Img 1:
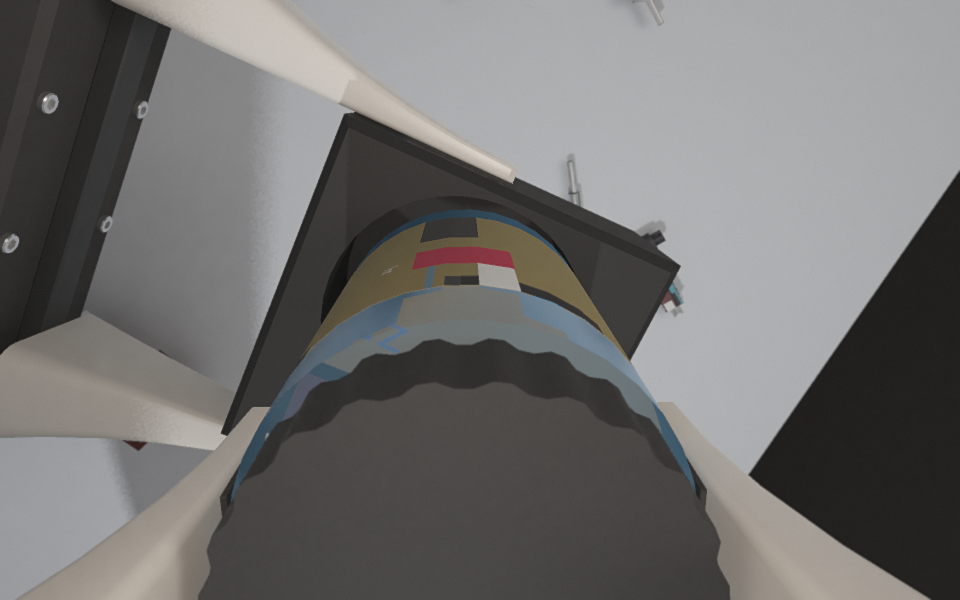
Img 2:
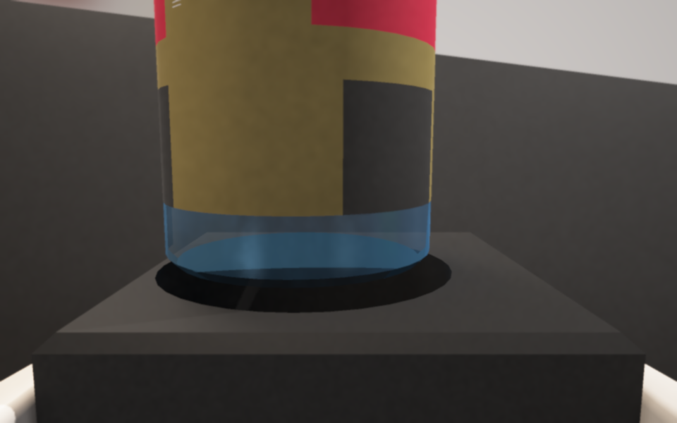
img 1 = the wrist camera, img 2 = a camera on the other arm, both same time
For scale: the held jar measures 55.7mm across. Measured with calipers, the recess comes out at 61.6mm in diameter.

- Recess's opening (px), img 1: (453, 327)
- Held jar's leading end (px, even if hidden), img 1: (464, 328)
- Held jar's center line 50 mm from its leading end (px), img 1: (464, 425)
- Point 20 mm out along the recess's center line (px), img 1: (453, 358)
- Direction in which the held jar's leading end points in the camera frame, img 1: [-0.02, -0.27, 0.96]
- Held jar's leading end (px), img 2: (300, 253)
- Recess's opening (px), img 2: (306, 265)
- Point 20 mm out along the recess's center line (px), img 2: (305, 172)
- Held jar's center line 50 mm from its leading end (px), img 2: (298, 16)
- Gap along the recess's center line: 2.1 mm
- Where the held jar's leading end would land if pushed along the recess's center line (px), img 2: (300, 263)
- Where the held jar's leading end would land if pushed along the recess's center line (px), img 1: (463, 325)
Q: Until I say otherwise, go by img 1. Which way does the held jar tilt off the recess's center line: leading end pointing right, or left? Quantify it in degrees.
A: 0°
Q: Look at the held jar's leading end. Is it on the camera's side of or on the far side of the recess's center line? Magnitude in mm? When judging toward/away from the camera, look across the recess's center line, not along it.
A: Camera's side, 0.5 mm
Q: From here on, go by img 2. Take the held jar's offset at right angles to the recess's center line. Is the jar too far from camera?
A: Yes
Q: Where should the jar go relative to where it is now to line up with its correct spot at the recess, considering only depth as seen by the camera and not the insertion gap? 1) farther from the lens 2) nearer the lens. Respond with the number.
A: 2
